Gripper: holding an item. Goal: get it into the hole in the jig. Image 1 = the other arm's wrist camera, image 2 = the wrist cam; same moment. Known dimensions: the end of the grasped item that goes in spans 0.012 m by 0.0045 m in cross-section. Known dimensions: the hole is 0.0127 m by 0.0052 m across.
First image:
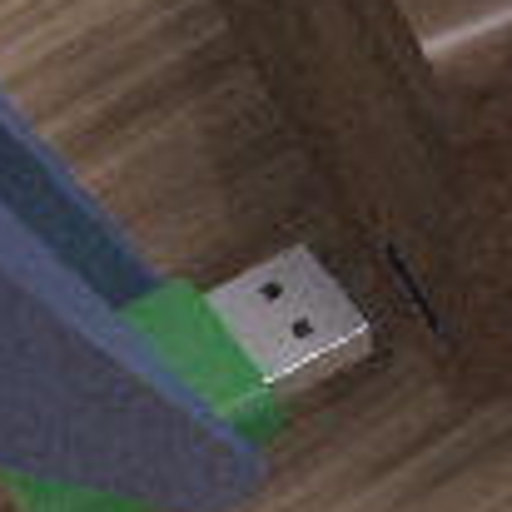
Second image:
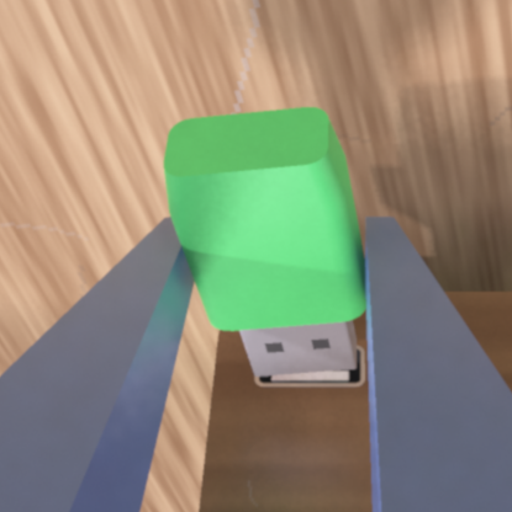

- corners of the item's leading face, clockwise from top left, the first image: (304, 239), (372, 325), (374, 352), (306, 267)
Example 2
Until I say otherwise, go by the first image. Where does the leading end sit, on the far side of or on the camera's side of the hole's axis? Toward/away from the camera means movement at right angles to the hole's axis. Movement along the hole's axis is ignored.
camera's side
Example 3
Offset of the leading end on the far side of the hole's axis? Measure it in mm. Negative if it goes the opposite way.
-3.7
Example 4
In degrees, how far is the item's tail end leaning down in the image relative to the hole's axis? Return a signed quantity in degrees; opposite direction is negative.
5
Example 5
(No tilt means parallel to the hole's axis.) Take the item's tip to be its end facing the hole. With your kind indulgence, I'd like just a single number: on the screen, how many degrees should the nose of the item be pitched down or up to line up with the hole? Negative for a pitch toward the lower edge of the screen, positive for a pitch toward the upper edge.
-5°
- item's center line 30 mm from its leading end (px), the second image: (258, 185)
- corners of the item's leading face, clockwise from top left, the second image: (256, 345), (356, 337), (356, 370), (254, 377)
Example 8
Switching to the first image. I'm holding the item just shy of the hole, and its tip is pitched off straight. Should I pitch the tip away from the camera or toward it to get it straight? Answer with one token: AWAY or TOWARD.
TOWARD
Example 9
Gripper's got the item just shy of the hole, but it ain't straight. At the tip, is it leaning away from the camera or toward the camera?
Away
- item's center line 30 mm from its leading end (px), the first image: (64, 445)
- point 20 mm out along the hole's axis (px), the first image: (225, 368)
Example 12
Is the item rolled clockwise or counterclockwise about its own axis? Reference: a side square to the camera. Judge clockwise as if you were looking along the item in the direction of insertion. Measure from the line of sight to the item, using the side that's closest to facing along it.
counterclockwise
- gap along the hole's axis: 7.7 mm
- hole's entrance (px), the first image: (412, 288)
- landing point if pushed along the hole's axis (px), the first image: (411, 265)
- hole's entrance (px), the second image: (310, 365)
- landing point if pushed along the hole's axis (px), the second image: (307, 395)
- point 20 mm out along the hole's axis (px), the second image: (306, 260)
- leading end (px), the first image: (339, 295)
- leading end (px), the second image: (306, 357)
